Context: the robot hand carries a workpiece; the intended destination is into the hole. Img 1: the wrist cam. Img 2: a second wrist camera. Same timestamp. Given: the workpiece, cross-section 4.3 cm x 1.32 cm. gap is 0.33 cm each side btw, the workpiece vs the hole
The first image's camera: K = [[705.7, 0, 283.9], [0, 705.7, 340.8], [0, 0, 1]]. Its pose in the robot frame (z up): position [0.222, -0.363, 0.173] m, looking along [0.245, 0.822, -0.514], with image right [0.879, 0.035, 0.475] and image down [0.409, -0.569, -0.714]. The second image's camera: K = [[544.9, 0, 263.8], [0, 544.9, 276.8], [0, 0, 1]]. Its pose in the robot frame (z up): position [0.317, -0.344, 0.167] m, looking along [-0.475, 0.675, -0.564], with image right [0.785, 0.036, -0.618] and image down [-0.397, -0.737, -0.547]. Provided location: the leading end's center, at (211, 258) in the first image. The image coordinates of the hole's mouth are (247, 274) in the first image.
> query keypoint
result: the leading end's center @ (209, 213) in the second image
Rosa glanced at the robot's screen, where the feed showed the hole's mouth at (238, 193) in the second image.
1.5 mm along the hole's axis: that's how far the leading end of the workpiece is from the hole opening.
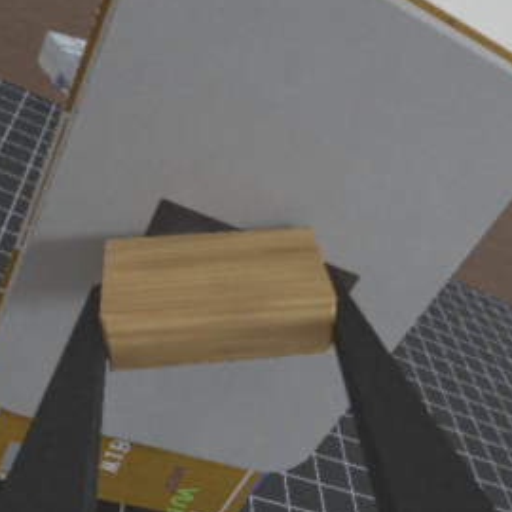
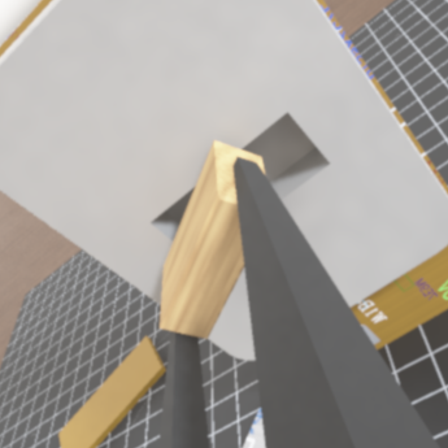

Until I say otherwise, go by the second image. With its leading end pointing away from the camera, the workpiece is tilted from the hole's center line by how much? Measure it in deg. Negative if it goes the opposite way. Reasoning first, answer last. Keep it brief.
Leading end at (209, 213)
20 mm back along its center line: (211, 255)
If it were straight, that would be at (212, 257)
The difference has a component of 1.2 px towards the camera
At about 3.12 px/mm, that's 1.2 / 3.12 = 0.4 mm
Its rear end leans asin(0.4 / 20) = 1° that way, so its leading end points away from the camera
So: 1

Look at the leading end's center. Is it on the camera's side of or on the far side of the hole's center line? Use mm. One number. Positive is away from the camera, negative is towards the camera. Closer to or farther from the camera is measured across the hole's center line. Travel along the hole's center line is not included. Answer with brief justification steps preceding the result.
The second image: leading end at (209, 213), hole at (238, 193)
The first image: leading end at (211, 258), hole at (247, 274)
Let g be the gap along the axis, d the offset away from the second image's camera, and s the offset to the right in the second image
s ≈ -8.8 mm
In the second image it looks 4.1 mm out along the axis: 0.53 g + 0.85 d + 0.05 s = 4.1
In the first image it looks -7.1 mm across the axis (right is positive): -0.94 d + 0.33 s = -7.1
Solving: g = 1.4 mm, d = 4.5 mm
So: 4.5

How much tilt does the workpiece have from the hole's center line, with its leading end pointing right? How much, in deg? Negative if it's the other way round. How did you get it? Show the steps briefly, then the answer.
Leading end at (209, 213)
20 mm back along its center line: (211, 255)
If it were straight, that would be at (212, 257)
The difference has a component of 1.3 px left
At about 3.96 px/mm, that's 1.3 / 3.96 = 0.3 mm
Its rear end leans asin(0.3 / 20) = 1° that way, so its leading end points right
So: 1

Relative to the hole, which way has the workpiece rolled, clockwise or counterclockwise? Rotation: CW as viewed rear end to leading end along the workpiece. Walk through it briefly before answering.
Across its leading end, its midline runs from (189, 207) to (228, 219)
Matched to the hole, that would run from (195, 200) to (222, 226)
So it's rolled about 28° counterclockwise
So: Counterclockwise
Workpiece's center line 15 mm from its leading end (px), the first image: (216, 297)
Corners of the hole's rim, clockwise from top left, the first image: (161, 197), (361, 276), (318, 337), (126, 271)
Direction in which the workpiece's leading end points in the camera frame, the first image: [-0.15, -0.62, 0.77]
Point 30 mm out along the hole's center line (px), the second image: (249, 260)
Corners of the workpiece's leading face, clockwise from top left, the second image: (215, 142), (257, 157), (203, 272), (167, 263)
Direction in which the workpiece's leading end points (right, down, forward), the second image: [-0.10, -0.63, 0.77]
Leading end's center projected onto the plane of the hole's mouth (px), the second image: (209, 210)
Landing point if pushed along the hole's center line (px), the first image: (211, 254)
